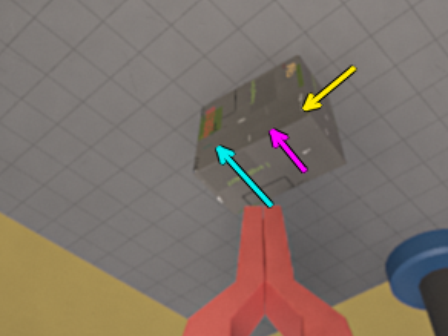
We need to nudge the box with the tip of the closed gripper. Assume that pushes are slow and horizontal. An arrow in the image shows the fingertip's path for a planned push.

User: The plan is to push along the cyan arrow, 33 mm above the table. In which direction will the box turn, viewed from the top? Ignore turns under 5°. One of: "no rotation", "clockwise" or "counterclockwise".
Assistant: clockwise
